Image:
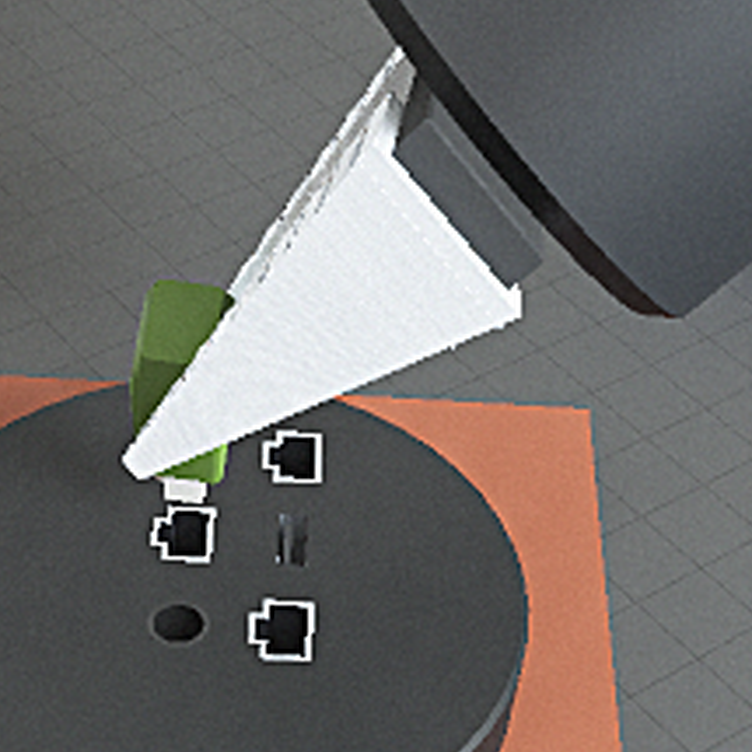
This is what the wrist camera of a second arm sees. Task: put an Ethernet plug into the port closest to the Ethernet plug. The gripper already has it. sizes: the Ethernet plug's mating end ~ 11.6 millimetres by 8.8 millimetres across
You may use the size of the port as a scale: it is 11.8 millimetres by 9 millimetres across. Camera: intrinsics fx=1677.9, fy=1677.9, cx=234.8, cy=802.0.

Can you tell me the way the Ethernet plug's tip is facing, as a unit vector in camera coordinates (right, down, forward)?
[-0.01, 0.26, 0.97]
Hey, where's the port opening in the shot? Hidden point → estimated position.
(188,533)
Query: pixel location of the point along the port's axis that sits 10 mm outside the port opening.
(188,492)
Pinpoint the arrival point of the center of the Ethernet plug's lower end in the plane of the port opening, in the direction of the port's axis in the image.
(189,533)
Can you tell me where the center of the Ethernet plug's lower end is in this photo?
(188,471)
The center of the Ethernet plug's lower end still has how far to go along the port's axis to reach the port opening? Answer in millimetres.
15 mm
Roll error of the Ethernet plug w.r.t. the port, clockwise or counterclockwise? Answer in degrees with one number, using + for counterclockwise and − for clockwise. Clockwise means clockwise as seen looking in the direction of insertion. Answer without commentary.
-5
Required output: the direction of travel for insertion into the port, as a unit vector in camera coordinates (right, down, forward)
[-0.02, 0.60, 0.80]
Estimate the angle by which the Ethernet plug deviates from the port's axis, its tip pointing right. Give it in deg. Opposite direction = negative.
1
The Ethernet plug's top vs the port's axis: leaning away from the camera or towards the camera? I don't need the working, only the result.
Towards
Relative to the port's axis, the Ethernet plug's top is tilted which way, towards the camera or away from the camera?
Towards
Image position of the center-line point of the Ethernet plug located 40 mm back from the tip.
(184,351)
